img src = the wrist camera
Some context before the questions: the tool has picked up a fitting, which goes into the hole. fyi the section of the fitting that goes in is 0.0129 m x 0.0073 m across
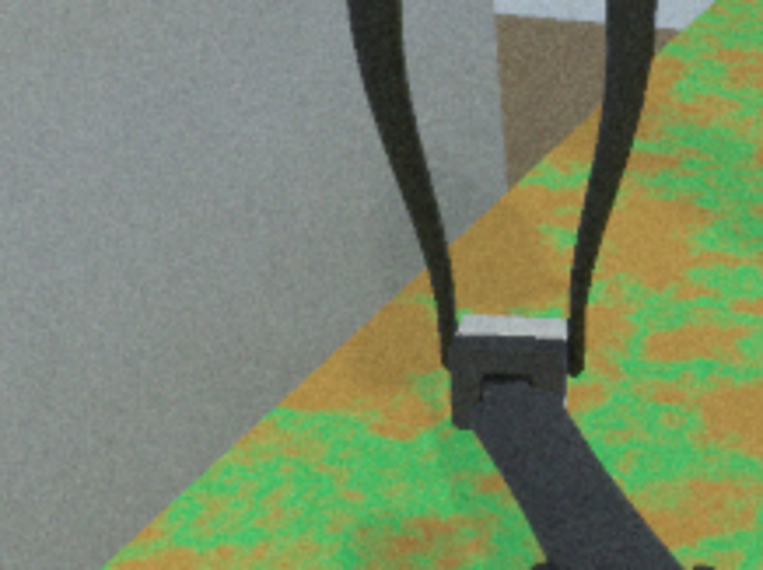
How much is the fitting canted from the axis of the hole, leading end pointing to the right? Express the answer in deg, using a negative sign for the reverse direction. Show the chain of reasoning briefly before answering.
Leading end at (505, 397)
50 mm back along its center line: (576, 508)
If it were straight, that would be at (475, 512)
The difference has a component of 96.6 px to the right
At about 5.35 px/mm, that's 96.6 / 5.35 = 18.1 mm
Its back end leans asin(18.1 / 50) = 21° that way, so its leading end points to the left
So: -21
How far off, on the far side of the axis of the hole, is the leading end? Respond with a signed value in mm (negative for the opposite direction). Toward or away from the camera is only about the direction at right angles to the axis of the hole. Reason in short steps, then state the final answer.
Leading end at (505, 397), hole at (506, 392)
Gap along the axis ≈ 12.1 mm
Pushed straight in, it lands at (511, 375)
Its miss has a component of 17.0 px nearer to the camera
Scale that way ≈ 3.77 px/mm
Offset = 17.0 / 3.77 = 4.5 mm
So: -4.5
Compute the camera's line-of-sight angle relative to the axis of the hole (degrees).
26°
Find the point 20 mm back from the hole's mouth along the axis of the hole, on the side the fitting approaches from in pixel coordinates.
(497, 430)
